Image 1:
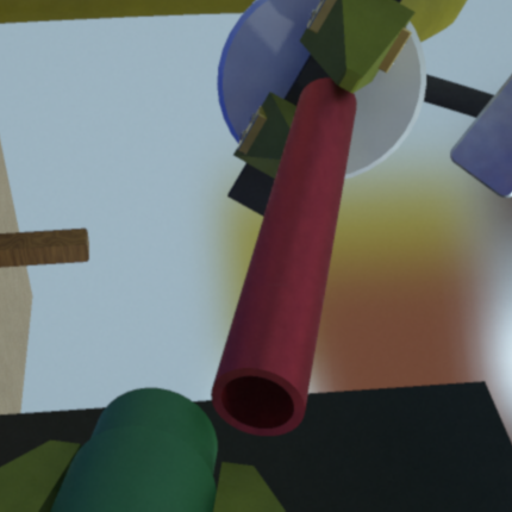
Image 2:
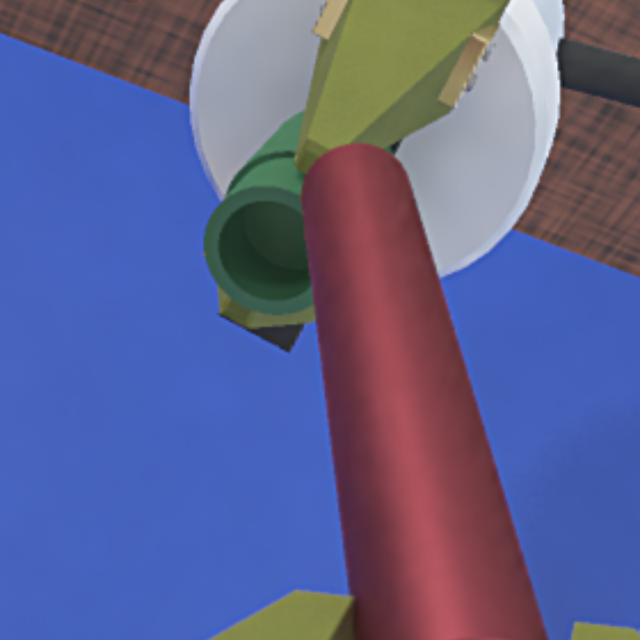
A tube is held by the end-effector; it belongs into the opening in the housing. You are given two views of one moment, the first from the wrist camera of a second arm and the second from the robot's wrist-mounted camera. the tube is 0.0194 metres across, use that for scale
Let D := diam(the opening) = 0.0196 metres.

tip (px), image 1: (257, 402)
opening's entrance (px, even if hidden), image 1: (156, 442)
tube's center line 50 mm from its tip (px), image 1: (291, 257)
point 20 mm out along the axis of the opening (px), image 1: (170, 392)
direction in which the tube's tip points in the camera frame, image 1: [-0.25, 0.55, -0.80]
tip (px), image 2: (356, 194)
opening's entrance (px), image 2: (270, 251)
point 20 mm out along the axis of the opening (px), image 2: (237, 294)
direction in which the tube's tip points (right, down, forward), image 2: [-0.17, -0.35, 0.92]
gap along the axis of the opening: 4.3 mm
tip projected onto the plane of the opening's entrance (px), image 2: (361, 186)
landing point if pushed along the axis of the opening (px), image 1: (256, 414)
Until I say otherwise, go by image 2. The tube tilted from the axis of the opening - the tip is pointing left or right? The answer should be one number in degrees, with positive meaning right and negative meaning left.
-17
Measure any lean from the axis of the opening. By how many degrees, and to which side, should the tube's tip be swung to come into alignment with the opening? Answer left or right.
17 degrees, right
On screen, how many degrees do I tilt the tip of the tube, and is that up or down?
2°, down
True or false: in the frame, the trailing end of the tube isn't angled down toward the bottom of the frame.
False
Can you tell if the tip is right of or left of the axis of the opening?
right
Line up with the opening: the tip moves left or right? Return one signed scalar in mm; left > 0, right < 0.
+17.4
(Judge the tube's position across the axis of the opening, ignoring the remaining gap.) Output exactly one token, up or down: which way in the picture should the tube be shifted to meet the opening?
down
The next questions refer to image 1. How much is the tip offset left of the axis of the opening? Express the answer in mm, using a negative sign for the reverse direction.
-18.8
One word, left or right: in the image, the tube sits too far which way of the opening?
right
